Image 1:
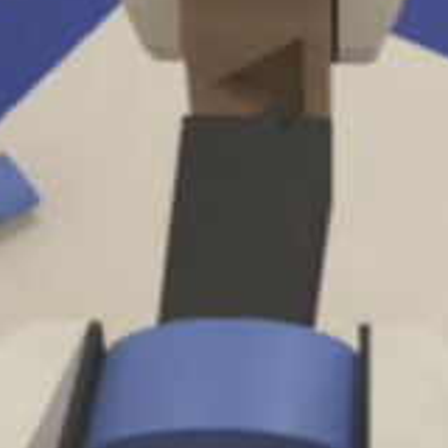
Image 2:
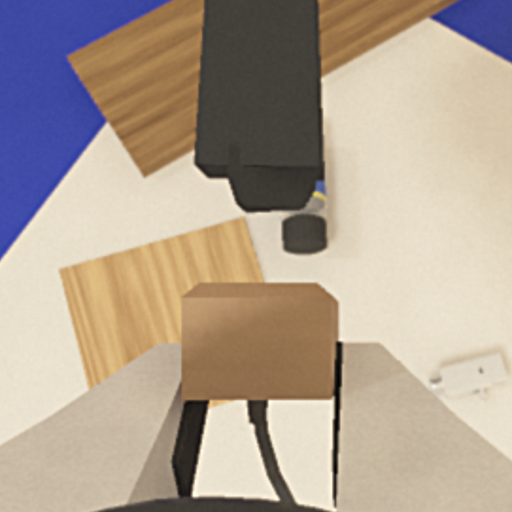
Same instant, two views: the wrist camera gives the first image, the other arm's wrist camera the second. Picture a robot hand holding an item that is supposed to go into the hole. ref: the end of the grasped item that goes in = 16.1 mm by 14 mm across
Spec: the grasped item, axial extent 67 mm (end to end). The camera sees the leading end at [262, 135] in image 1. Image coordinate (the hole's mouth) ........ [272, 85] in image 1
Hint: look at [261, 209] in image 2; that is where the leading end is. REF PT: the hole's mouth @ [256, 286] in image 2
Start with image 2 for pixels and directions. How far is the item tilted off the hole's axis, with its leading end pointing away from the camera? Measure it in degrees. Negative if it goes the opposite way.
0
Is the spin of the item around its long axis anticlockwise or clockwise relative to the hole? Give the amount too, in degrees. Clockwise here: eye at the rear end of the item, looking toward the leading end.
0°
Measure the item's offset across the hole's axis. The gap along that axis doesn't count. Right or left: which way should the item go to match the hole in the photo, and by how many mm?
Left, 0.9 mm
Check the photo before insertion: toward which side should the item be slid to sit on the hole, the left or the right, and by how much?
The left, 0.9 mm
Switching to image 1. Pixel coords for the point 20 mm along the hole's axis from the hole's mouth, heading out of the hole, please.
[266, 155]
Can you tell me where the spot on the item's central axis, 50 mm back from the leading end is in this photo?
[233, 363]
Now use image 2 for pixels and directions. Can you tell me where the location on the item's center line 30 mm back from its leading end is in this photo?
[264, 34]
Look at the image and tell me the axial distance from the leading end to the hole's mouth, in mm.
13.4 mm
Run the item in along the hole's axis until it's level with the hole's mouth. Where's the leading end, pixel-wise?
[262, 286]
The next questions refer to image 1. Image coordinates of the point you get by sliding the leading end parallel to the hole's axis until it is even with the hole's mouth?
[267, 89]
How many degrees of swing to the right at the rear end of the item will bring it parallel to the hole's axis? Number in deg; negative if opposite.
1
